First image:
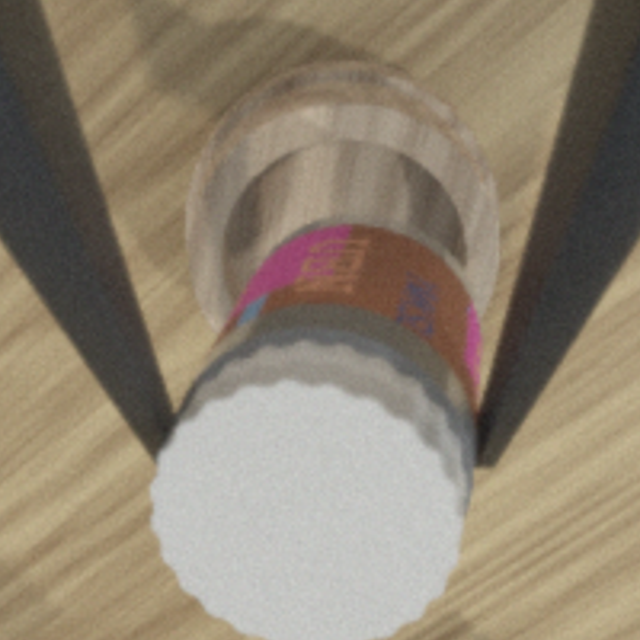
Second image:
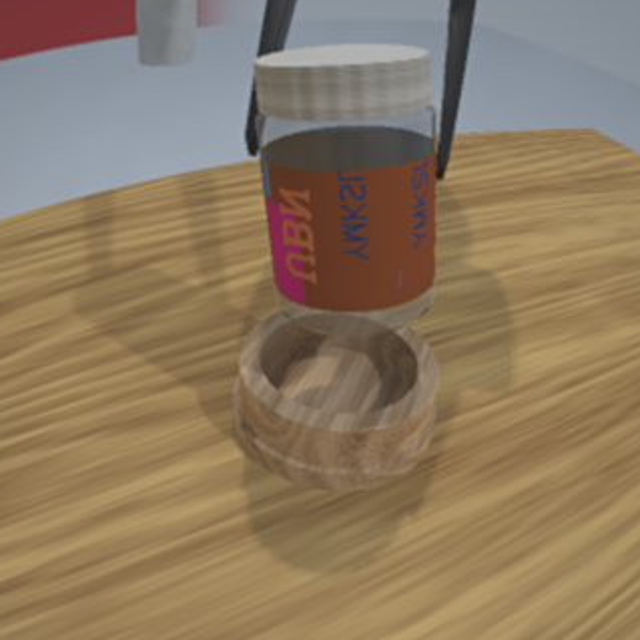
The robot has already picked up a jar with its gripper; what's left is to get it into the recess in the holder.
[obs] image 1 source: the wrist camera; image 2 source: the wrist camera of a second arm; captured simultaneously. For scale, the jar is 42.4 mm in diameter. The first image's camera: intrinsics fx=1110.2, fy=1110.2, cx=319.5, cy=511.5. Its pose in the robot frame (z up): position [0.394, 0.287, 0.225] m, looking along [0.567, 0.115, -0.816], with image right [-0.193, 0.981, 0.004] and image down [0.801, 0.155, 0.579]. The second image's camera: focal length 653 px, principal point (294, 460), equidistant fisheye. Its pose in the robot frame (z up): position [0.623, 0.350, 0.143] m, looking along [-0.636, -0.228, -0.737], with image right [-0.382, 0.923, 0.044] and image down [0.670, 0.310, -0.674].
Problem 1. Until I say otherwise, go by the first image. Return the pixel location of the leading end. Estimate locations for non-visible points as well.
(361, 328)
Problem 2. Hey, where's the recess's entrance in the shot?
(343, 263)
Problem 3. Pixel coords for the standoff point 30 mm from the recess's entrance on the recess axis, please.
(347, 332)
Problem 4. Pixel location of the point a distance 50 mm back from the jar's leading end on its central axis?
(321, 465)
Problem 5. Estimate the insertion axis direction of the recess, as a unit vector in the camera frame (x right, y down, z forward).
[0.00, -0.58, 0.82]
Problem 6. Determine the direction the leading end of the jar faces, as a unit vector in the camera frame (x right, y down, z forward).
[0.14, -0.52, 0.84]
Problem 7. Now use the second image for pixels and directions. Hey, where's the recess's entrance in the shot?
(339, 358)
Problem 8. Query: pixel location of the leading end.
(355, 299)
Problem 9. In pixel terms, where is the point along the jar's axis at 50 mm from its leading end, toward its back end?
(345, 118)
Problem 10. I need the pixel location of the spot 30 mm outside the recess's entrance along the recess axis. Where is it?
(349, 271)
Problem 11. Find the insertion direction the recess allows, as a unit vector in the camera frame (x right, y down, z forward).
[-0.04, 0.67, 0.74]
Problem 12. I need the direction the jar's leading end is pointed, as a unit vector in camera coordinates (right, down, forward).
[0.09, 0.74, 0.67]
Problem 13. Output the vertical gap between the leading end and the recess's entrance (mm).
23.1 mm
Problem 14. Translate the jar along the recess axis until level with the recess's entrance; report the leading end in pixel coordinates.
(347, 365)
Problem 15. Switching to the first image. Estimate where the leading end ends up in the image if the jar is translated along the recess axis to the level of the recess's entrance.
(357, 275)
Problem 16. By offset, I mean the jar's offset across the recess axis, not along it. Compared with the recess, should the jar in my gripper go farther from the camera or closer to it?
It should go closer to the camera.
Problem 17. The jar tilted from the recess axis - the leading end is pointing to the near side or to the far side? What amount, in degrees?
far side, 4 degrees
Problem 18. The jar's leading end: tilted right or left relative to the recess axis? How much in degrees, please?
right, 8 degrees
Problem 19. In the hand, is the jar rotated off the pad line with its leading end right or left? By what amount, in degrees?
right, 9 degrees
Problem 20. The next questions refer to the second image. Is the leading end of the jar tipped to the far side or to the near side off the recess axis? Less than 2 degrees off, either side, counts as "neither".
near side
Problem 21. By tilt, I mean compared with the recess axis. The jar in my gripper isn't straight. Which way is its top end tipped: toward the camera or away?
Away from the camera.
